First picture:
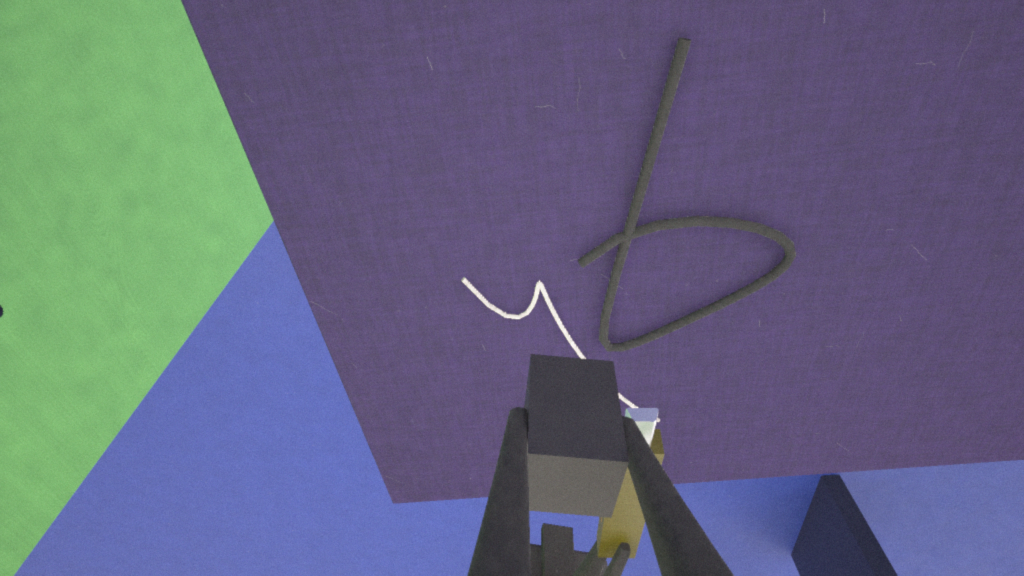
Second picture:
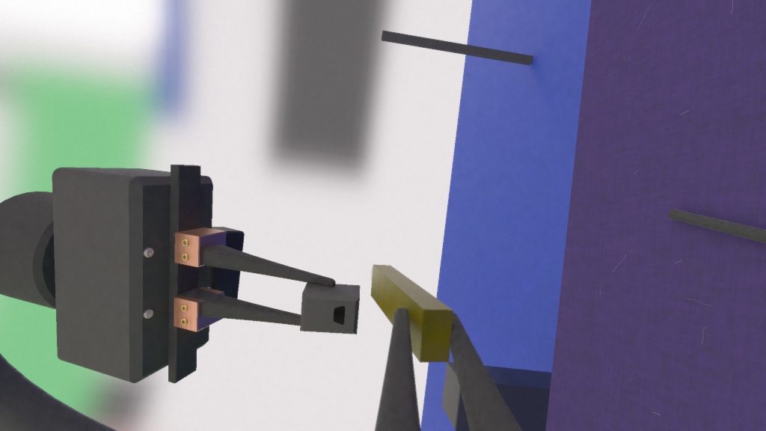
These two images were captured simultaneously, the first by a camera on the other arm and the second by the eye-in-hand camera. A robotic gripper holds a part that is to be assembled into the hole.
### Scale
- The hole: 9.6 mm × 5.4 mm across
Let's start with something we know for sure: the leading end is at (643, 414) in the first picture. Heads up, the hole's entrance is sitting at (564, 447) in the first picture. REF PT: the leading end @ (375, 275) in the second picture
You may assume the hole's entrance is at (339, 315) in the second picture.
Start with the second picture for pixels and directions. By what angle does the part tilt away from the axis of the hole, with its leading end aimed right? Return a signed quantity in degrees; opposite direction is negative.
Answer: -8.1
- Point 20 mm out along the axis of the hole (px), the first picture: (554, 496)
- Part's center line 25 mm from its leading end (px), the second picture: (386, 286)
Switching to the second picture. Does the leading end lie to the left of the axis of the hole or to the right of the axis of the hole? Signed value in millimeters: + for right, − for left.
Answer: +17
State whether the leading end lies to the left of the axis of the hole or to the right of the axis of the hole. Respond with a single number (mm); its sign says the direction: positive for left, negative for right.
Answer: -17
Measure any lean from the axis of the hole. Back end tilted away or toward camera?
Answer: toward
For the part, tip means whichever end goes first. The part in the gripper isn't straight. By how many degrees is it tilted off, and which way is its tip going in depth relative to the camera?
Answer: 6.1°, tip away from the camera
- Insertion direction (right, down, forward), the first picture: [0.07, -0.81, -0.58]
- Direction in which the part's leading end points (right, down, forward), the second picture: [-0.20, -0.04, 0.98]
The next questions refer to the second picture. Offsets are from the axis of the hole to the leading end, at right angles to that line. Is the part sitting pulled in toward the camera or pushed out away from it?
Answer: Pulled in toward the camera, 21 mm.
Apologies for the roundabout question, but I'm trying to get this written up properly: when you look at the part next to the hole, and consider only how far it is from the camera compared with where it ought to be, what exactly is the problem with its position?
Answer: It's too close to the camera
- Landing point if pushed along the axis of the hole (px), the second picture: (375, 273)
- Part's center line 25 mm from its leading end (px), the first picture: (633, 462)
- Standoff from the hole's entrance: 3 mm
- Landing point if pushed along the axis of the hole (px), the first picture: (646, 406)
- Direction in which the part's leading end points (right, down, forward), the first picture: [-0.05, -0.73, -0.69]
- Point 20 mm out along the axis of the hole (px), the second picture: (336, 332)
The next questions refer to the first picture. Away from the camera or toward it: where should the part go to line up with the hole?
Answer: Toward it
